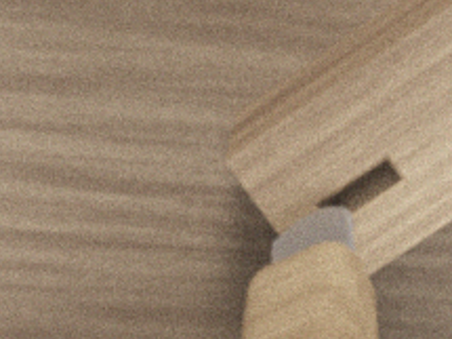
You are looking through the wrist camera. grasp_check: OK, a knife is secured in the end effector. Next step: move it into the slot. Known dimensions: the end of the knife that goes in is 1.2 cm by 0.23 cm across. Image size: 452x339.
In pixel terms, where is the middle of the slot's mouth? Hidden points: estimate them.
(359, 194)
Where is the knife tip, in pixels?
(313, 216)
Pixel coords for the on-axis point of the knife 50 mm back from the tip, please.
(310, 327)
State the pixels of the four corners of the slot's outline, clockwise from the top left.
(316, 206), (387, 159), (402, 181), (332, 228)
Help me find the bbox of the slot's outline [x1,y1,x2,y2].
[316, 159, 402, 228]
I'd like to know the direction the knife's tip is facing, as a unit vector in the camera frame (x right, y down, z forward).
[0.00, -0.30, 0.95]
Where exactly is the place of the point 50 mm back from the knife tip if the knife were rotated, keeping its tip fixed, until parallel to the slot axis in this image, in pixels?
(310, 327)
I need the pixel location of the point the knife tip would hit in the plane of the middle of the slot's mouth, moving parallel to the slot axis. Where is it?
(315, 172)
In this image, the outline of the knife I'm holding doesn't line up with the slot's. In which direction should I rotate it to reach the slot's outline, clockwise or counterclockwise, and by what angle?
Counterclockwise, 9.5°.
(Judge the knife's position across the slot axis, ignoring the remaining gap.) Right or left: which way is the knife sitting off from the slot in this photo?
left
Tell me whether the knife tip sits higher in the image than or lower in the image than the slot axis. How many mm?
higher, 3.7 mm
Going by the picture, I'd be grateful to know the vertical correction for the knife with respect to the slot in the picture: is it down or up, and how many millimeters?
Down, 3.7 mm
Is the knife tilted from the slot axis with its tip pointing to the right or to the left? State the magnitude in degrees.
0.0 degrees
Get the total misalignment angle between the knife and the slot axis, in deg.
0.0 degrees
